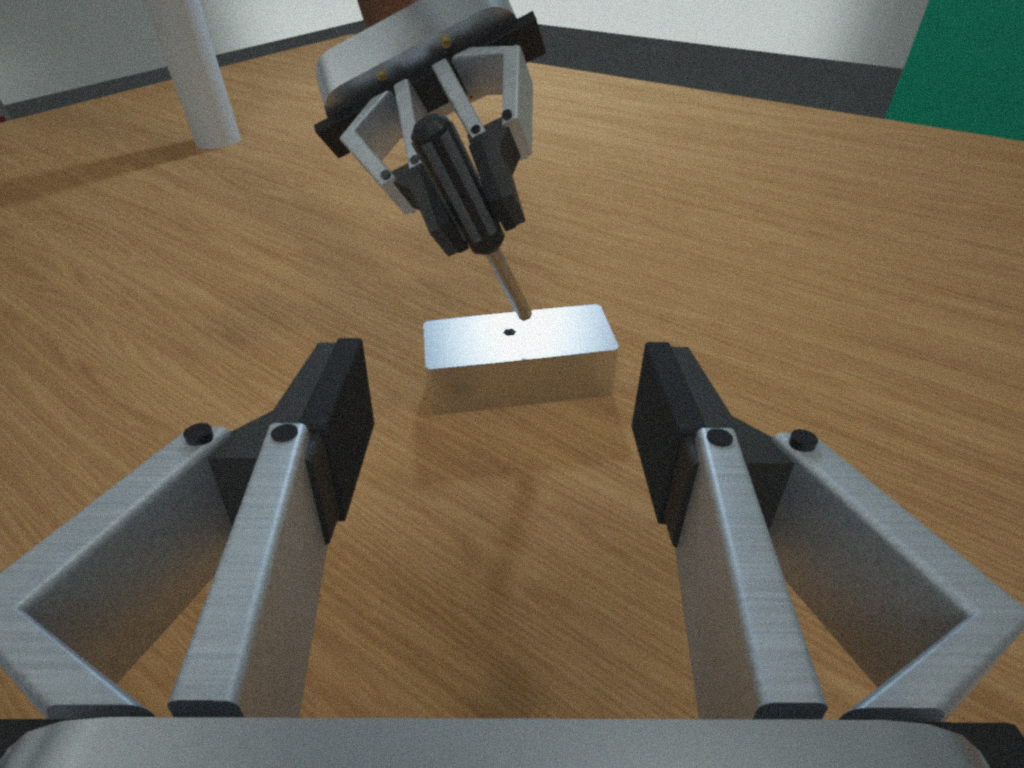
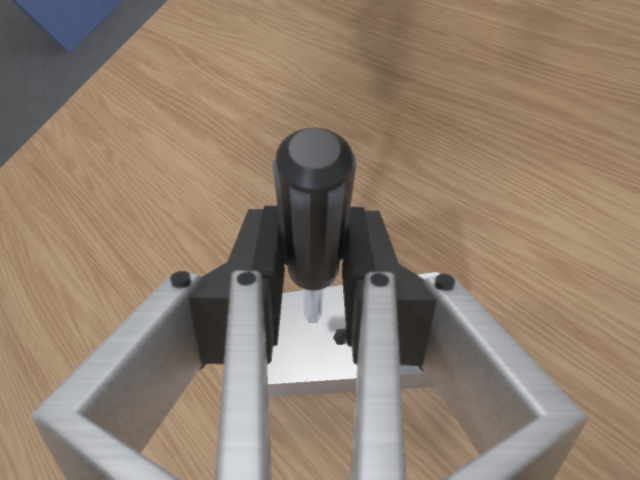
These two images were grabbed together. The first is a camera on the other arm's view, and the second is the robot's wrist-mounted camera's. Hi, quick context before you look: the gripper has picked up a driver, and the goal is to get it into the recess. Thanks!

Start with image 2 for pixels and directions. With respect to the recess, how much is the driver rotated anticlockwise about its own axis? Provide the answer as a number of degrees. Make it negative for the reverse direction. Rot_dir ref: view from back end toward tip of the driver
0
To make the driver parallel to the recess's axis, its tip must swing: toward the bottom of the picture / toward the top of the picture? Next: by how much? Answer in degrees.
up, 1°
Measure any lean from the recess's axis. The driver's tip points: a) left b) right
a
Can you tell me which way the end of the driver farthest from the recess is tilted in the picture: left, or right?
Right
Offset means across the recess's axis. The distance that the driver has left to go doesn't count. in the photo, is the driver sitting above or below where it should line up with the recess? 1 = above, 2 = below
1
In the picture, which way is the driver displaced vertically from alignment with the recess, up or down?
Up
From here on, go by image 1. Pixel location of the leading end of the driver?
[526, 317]
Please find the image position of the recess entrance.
[509, 332]
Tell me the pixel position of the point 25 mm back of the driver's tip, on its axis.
[507, 280]
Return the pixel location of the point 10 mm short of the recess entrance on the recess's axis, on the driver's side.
[509, 316]
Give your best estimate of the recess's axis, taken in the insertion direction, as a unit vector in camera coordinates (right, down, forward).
[0.02, 0.75, 0.66]
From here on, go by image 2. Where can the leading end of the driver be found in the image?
[312, 315]
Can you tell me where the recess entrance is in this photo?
[341, 336]
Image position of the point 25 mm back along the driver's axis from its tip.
[313, 293]
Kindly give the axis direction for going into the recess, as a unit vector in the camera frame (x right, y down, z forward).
[0.35, 0.43, 0.83]
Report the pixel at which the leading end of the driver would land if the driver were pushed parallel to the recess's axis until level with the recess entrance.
[323, 324]
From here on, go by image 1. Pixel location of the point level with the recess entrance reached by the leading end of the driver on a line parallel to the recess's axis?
[526, 337]
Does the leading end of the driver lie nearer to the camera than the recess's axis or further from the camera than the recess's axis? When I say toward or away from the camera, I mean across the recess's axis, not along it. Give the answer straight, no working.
nearer
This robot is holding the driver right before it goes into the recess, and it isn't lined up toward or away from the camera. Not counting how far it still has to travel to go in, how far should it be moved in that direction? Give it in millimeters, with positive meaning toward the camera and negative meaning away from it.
-5 mm
